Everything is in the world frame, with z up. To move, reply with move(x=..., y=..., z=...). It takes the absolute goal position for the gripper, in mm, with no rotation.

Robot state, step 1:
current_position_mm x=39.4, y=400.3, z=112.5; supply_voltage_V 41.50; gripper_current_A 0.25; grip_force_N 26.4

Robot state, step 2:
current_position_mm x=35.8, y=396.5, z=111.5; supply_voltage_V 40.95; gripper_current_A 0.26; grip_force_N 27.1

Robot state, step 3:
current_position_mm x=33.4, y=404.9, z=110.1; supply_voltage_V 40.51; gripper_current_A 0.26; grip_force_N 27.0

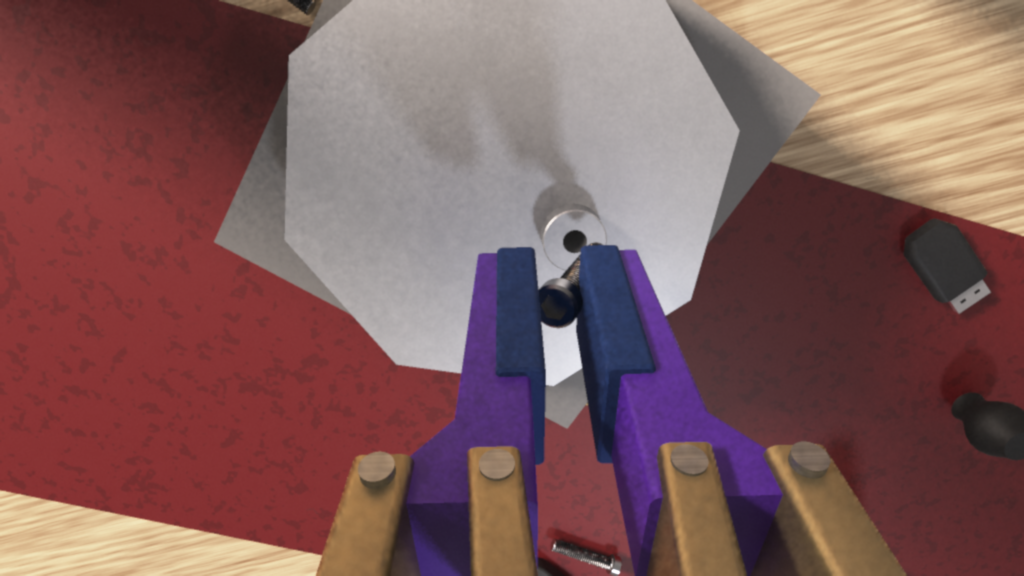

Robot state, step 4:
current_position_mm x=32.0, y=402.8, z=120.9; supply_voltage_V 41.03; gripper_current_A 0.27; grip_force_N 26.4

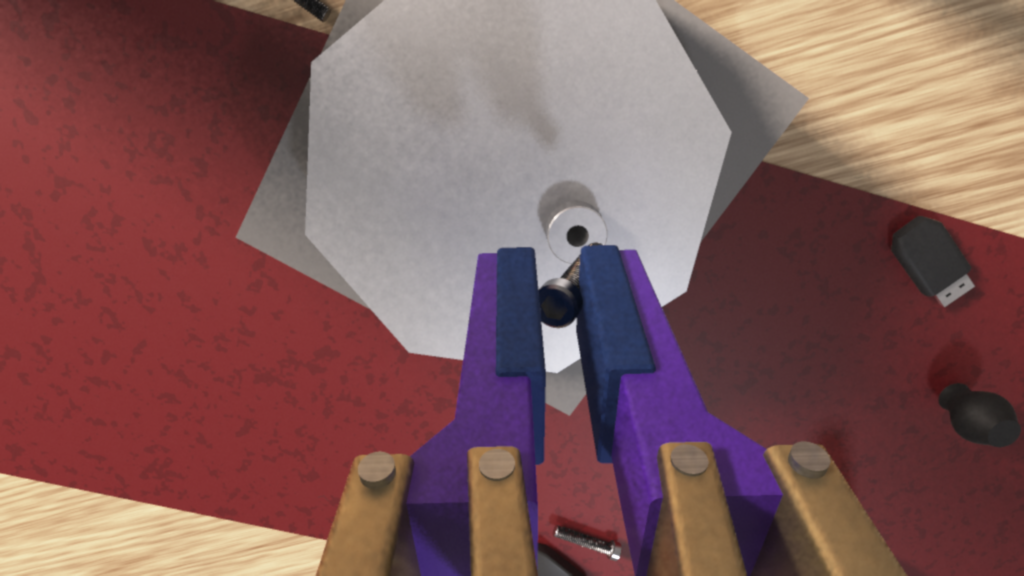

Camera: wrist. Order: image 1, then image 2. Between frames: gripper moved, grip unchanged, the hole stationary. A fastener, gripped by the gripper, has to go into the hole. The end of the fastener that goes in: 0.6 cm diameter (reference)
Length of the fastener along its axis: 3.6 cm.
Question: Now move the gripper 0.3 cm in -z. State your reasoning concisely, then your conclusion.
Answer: Now at x=32.0, y=402.8, z=120.9
Move by x=0.0, y=0.0, z=-3.0
x: 32.0 + 0.0 = 32.0
y: 402.8 + 0.0 = 402.8
z: 120.9 - 3.0 = 117.9
Final answer: move(x=32.0, y=402.8, z=117.9)
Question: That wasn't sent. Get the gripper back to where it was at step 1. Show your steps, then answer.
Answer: Now at x=32.0, y=402.8, z=120.9
Move by x=7.4, y=-2.5, z=-8.4
x: 32.0 + 7.4 = 39.4
y: 402.8 - 2.5 = 400.3
z: 120.9 - 8.4 = 112.5
Final answer: move(x=39.4, y=400.3, z=112.5)
